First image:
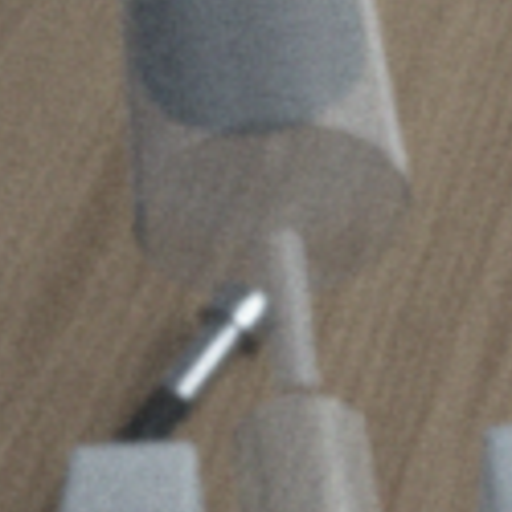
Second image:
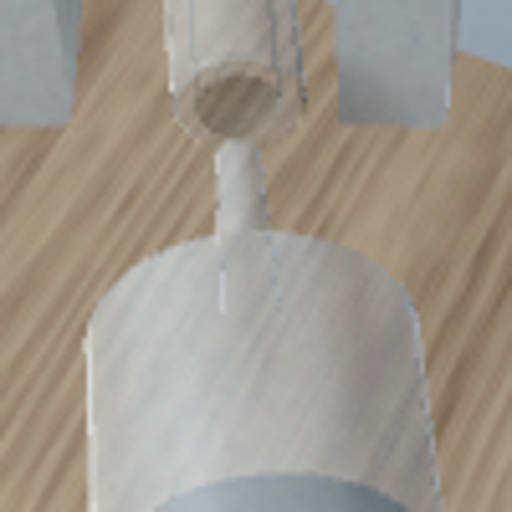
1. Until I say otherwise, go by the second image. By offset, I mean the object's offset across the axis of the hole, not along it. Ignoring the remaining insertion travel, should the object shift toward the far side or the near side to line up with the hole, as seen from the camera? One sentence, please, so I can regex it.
It should shift toward the near side.

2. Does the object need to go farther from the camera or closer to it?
Closer to the camera, by 1.0 mm.
